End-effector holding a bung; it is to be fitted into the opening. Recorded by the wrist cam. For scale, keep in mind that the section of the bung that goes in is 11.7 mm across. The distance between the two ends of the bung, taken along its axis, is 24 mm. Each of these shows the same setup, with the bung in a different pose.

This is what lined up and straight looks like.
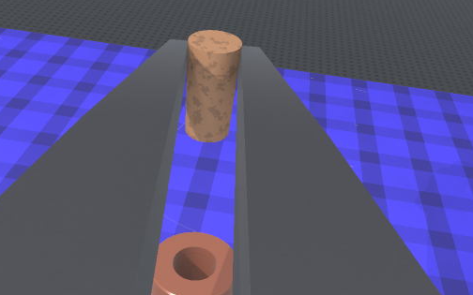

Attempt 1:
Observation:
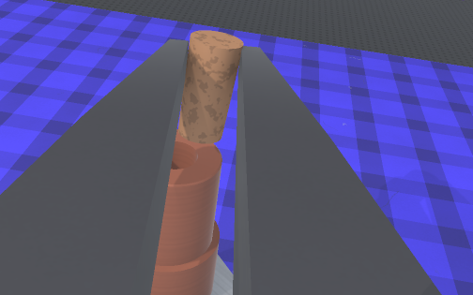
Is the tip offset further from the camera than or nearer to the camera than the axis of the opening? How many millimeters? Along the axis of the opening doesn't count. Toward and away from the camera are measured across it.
nearer, 4.0 mm
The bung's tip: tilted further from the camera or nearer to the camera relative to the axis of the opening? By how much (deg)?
nearer, 5 degrees
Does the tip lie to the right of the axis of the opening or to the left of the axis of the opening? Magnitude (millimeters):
right, 6.0 mm
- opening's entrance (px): [173, 154]
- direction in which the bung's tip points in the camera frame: [-0.18, 0.93, 0.32]

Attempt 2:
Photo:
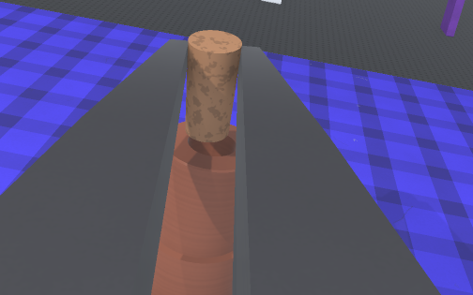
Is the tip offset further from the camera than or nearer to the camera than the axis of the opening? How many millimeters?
nearer, 1.1 mm
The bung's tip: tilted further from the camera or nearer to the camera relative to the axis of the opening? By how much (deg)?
further, 5 degrees
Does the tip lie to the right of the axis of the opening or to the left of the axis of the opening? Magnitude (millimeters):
left, 1.8 mm
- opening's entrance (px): [212, 143]
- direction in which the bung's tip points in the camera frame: [-0.10, 0.89, 0.43]

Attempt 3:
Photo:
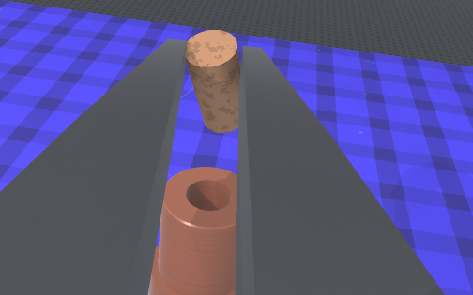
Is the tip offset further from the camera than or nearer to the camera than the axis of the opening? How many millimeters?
further, 3.3 mm
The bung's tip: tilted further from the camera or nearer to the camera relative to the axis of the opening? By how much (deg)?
further, 18 degrees
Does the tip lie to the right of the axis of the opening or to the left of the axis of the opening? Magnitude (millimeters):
right, 1.9 mm
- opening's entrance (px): [209, 194]
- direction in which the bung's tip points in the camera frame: [0.11, 0.72, 0.69]

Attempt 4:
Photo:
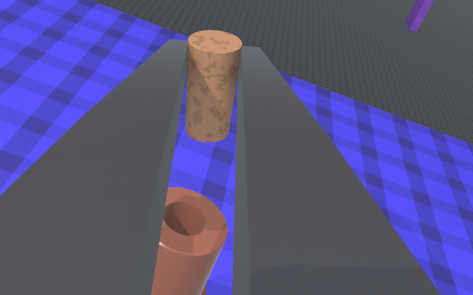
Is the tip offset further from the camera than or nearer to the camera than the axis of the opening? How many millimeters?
nearer, 2.2 mm
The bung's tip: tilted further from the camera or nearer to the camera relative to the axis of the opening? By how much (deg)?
further, 3 degrees
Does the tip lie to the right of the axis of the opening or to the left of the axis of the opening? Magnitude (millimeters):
left, 3.2 mm
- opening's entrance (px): [184, 218]
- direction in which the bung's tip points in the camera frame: [-0.10, 0.89, 0.43]

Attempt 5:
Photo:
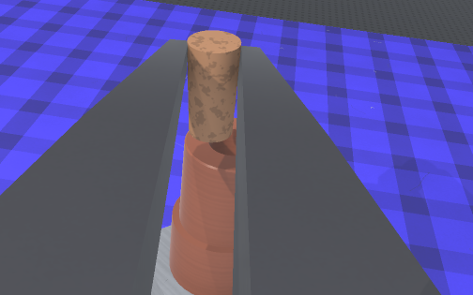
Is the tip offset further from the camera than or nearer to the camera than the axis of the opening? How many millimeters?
nearer, 8.5 mm
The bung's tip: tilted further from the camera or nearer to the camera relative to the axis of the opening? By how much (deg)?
0 degrees
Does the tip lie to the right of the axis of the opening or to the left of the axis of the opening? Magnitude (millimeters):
left, 5.7 mm
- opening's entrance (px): [231, 141]
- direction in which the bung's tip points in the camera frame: [-0.06, 0.90, 0.44]

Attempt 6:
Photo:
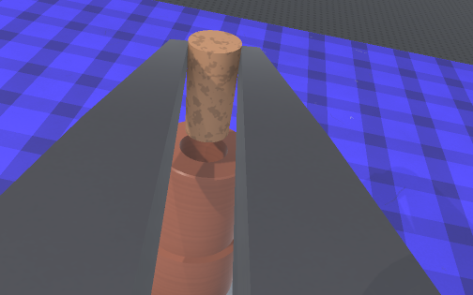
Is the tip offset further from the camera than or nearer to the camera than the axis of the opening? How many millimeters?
nearer, 1.9 mm
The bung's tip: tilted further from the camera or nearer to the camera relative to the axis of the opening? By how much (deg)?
0 degrees
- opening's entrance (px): [203, 147]
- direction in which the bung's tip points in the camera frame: [-0.10, 0.89, 0.43]

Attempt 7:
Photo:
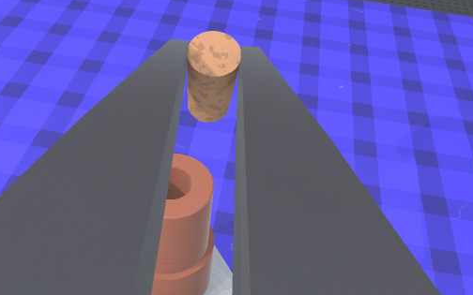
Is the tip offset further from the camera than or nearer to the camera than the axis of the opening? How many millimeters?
further, 0.4 mm
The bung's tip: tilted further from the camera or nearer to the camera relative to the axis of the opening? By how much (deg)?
further, 22 degrees
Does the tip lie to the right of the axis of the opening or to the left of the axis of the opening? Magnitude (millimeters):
right, 8.8 mm
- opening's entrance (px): [170, 183]
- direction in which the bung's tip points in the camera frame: [-0.11, 0.55, 0.83]
